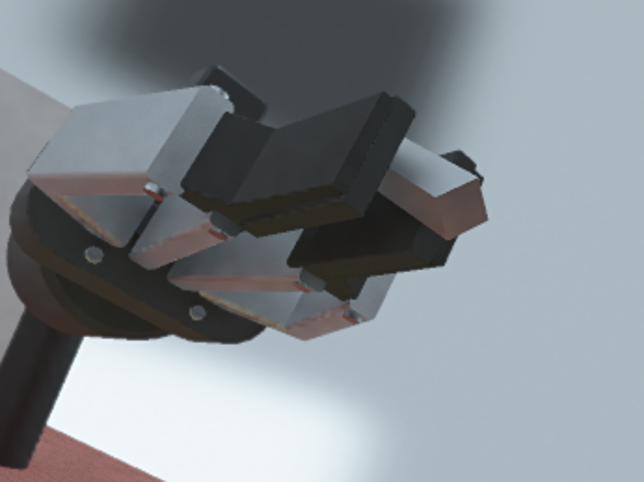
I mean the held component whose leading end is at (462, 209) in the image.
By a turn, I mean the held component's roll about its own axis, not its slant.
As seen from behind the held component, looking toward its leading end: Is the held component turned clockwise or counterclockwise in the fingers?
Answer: counterclockwise
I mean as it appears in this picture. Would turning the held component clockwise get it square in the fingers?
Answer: no
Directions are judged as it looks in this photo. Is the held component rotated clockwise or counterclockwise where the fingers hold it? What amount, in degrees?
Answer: clockwise, 32°
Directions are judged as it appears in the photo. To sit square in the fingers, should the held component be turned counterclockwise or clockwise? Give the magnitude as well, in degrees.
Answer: counterclockwise, 32°
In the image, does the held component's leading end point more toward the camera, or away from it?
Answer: toward
